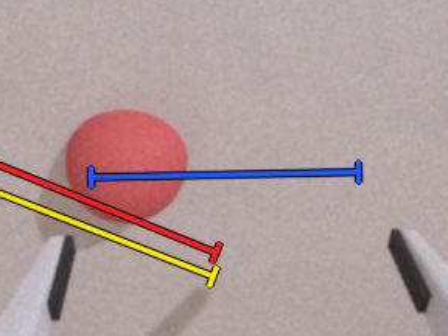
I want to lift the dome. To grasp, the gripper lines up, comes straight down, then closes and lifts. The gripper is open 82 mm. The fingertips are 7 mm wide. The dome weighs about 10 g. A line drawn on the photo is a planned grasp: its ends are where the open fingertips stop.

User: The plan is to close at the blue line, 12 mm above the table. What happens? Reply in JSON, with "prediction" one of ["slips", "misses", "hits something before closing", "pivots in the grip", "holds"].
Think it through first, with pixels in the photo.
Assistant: Open fingertips: (91, 177) and (358, 172)
Way in: a finger hits the dome at (87, 195).
Answer: {"prediction": "hits something before closing"}
